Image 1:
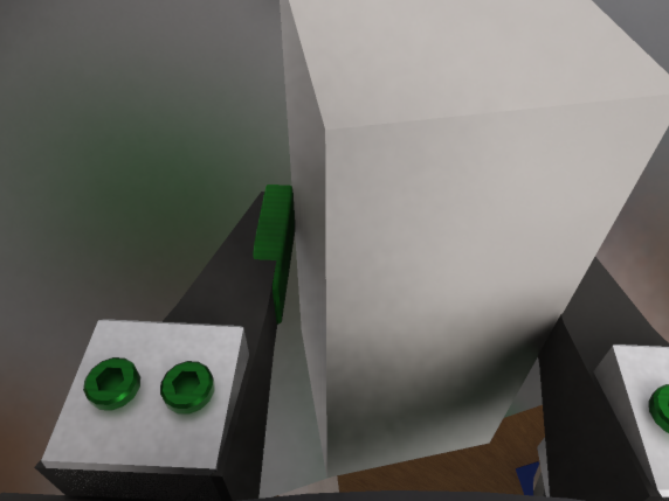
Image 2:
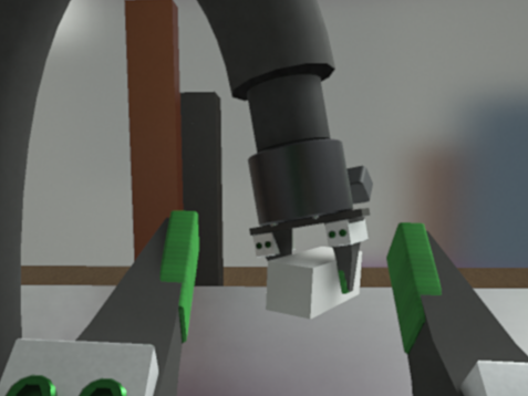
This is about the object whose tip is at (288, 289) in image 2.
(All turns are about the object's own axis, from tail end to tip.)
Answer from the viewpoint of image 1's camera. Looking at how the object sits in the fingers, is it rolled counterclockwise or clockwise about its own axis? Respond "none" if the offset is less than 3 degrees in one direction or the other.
Counterclockwise
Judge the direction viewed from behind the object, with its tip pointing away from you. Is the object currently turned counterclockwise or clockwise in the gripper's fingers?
Counterclockwise
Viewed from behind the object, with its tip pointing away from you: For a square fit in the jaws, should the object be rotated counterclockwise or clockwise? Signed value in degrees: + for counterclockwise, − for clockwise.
-14
